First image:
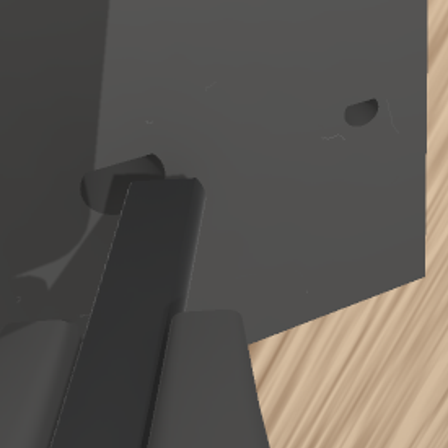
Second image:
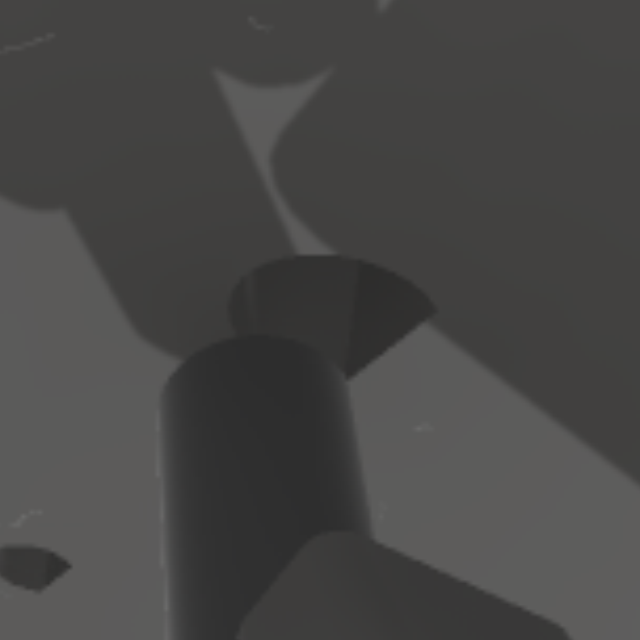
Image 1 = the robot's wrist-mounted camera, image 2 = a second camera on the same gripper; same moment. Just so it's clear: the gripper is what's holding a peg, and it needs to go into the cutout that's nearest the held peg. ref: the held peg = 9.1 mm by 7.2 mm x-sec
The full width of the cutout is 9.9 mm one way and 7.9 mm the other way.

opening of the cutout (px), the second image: [334, 322]
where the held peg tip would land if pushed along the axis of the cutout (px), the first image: [162, 177]
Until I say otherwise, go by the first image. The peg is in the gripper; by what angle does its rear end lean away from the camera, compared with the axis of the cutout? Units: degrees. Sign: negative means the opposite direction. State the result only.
-3
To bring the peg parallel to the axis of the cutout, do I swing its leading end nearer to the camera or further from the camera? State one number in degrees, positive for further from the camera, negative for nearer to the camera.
-3
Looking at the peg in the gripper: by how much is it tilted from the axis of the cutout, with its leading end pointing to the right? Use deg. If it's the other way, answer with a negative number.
21
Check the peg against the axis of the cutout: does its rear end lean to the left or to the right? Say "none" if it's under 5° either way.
left
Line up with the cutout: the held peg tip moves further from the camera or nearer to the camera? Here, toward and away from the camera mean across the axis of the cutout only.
nearer
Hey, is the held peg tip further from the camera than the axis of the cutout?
yes
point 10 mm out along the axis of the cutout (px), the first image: [138, 239]
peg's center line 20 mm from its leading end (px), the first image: [133, 335]
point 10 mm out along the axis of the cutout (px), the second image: [307, 510]
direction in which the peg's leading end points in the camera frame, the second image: [0.00, -0.46, 0.89]
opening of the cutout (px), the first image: [123, 182]
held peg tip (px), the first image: [167, 193]
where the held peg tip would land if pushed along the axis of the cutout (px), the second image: [264, 354]
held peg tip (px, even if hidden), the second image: [254, 408]
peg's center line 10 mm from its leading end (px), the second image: [271, 558]
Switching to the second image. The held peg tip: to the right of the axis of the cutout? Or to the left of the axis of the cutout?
left
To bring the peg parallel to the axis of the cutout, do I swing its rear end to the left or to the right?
left
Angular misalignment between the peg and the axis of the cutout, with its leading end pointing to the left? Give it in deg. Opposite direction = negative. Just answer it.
10
